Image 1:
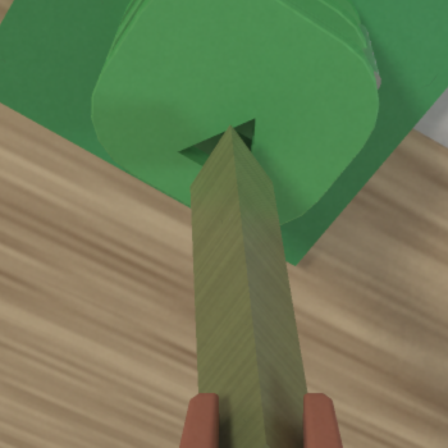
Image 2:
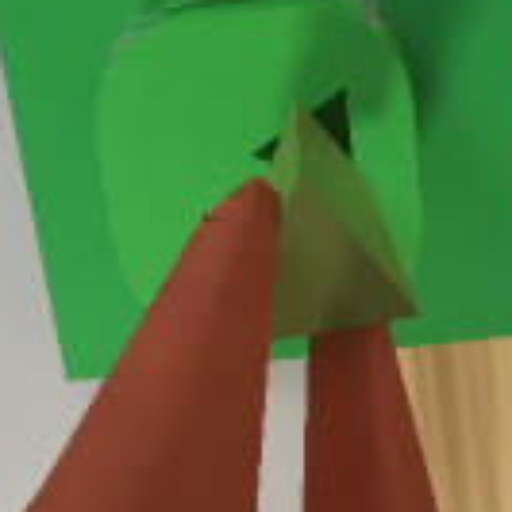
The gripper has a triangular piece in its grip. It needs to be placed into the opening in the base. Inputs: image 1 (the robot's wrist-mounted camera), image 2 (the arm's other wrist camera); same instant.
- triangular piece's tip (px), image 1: (231, 164)
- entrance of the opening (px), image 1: (227, 155)
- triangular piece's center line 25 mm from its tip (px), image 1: (240, 257)
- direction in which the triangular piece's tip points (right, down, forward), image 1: [-0.09, -0.56, 0.82]
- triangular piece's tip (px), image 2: (307, 160)
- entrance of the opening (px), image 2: (317, 147)
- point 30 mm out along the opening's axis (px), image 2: (319, 217)
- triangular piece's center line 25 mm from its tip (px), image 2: (310, 192)
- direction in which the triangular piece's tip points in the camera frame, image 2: [-0.01, -0.22, 0.98]
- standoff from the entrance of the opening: 6 mm
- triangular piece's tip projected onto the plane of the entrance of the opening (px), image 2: (307, 148)
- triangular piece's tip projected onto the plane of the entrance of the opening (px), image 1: (232, 149)
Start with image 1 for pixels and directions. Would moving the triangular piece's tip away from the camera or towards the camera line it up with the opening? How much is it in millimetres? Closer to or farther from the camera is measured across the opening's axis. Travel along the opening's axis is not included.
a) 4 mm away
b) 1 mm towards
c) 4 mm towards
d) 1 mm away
d
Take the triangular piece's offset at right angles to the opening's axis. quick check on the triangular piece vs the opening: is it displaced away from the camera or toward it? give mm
toward the camera, 1 mm
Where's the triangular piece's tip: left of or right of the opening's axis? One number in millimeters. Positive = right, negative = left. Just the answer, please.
+1
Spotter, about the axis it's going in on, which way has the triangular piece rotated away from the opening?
Counterclockwise
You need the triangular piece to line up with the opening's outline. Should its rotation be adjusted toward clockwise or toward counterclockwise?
It should be adjusted toward clockwise.
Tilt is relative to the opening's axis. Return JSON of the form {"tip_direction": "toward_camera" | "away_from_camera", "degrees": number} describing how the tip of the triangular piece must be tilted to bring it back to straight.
{"tip_direction": "away_from_camera", "degrees": 5}
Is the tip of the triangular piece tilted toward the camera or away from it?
toward
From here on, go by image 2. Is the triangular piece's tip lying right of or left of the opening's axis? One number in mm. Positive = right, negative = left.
-1
